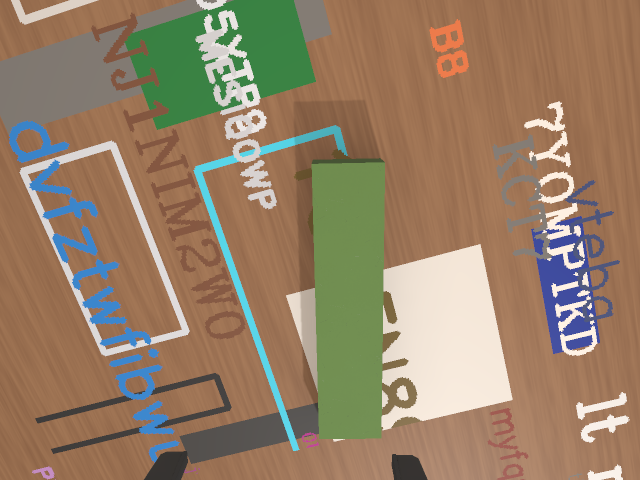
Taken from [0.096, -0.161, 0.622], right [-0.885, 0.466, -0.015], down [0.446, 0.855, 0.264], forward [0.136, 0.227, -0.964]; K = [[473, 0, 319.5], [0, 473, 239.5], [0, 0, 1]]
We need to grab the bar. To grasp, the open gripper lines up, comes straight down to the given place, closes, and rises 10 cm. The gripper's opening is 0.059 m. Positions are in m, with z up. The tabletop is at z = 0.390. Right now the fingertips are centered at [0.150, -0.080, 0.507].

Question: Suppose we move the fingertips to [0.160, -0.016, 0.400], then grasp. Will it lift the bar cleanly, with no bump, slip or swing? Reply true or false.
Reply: true

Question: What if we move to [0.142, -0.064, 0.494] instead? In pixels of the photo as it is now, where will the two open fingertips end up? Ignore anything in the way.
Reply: [247, 456] and [432, 459]

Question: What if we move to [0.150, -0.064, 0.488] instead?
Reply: [230, 454] and [406, 457]
